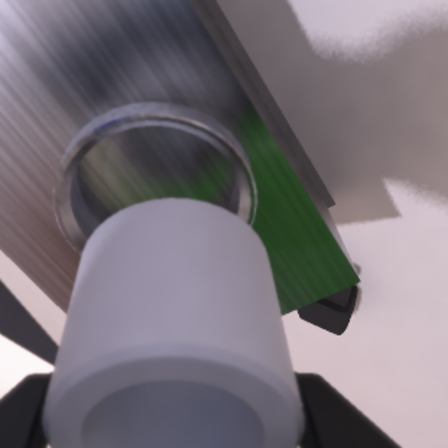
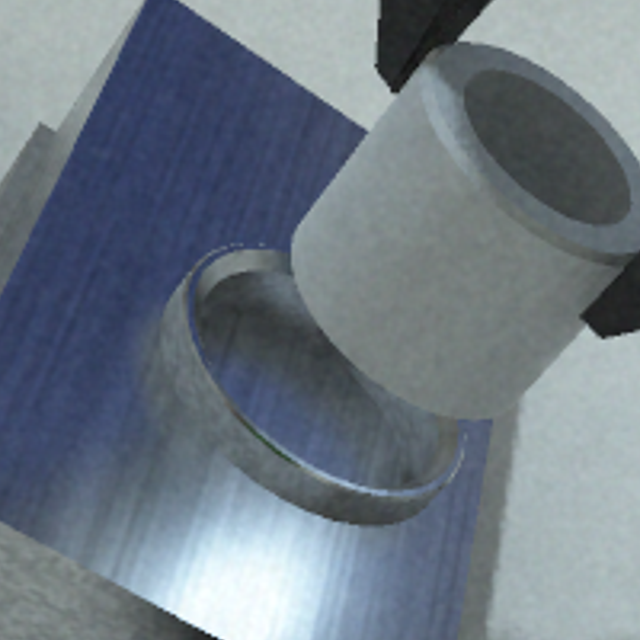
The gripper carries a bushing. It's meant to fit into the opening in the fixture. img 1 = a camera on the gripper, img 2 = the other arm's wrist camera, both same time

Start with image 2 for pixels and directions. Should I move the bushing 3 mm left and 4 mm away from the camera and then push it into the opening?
Yes. It's already straight, so go ahead.
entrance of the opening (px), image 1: (154, 207)
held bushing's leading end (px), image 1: (174, 275)
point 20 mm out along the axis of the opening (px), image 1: (151, 273)
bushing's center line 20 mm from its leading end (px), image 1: (173, 371)
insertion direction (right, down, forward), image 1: [0.00, -0.47, 0.88]
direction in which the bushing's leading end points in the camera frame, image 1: [0.01, -0.49, 0.87]
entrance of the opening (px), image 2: (331, 367)
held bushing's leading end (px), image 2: (412, 311)
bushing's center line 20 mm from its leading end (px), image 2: (501, 204)
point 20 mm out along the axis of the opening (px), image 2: (415, 269)
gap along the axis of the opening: 17 mm
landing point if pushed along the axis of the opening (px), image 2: (338, 396)
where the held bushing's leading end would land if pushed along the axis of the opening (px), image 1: (174, 218)
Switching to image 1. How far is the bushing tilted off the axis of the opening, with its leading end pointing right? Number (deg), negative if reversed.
1
